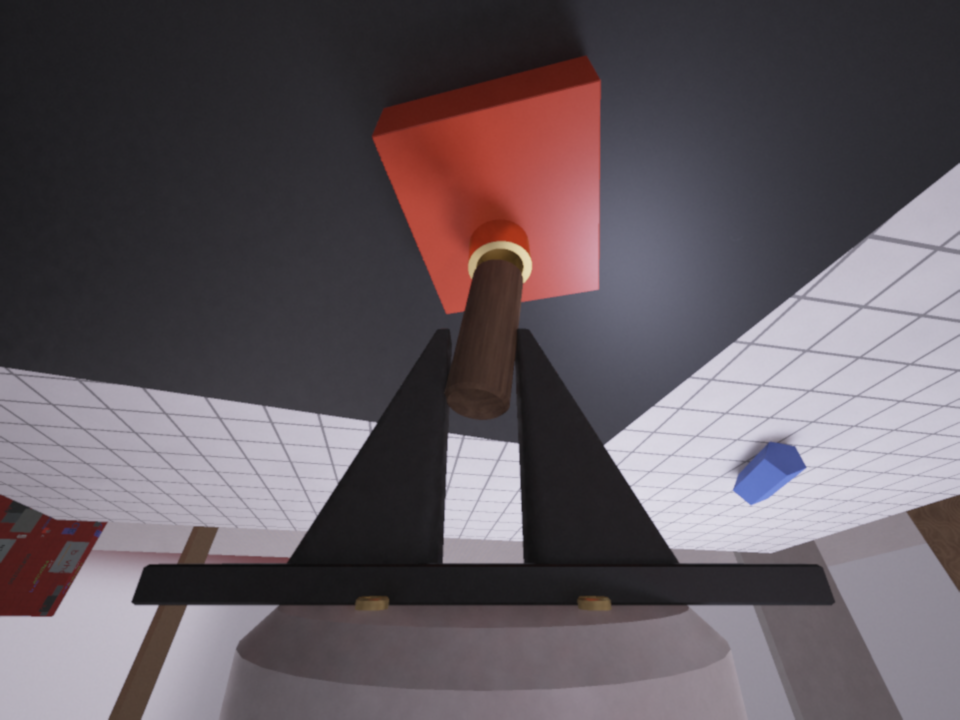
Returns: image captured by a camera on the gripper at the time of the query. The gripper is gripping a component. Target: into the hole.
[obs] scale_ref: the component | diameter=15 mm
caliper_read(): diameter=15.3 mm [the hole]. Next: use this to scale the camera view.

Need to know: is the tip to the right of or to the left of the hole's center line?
left

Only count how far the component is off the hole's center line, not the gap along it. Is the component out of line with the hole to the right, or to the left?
left

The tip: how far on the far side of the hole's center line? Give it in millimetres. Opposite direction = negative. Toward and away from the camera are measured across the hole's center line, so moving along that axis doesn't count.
-4.8

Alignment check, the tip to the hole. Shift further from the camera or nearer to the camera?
further

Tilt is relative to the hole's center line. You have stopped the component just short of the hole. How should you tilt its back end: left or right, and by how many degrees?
Right, 8°

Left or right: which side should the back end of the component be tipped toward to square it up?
Right

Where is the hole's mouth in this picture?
(499, 268)

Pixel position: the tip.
(498, 278)

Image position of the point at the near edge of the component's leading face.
(497, 260)

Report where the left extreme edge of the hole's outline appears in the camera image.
(476, 269)

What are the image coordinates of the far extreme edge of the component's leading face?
(499, 294)

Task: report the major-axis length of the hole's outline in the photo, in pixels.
48

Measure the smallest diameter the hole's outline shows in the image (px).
38

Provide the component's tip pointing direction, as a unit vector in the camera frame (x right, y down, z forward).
[0.14, -0.76, 0.63]

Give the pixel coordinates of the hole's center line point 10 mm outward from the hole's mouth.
(500, 289)

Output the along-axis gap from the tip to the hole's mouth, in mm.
10.4

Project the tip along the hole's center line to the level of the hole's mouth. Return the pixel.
(497, 256)
